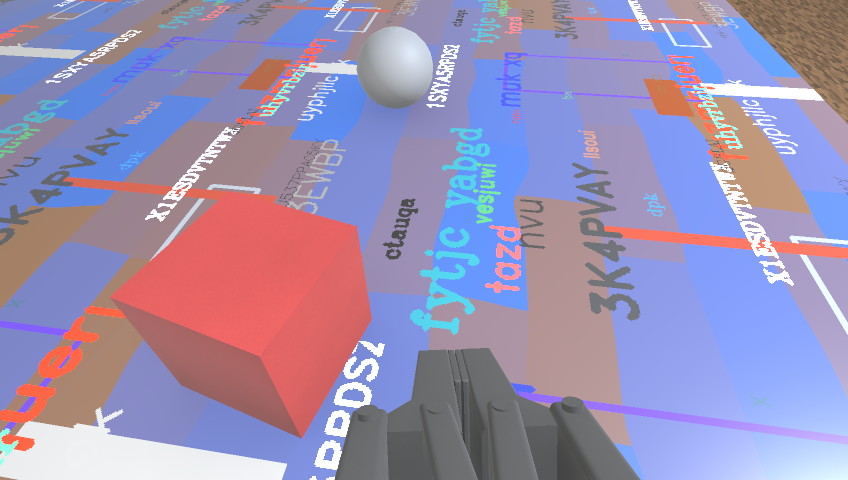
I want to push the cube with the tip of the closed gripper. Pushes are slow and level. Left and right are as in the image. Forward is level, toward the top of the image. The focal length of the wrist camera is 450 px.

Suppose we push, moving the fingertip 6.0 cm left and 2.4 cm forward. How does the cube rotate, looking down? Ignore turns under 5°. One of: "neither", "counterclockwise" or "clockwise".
neither

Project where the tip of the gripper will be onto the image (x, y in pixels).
(277, 322)
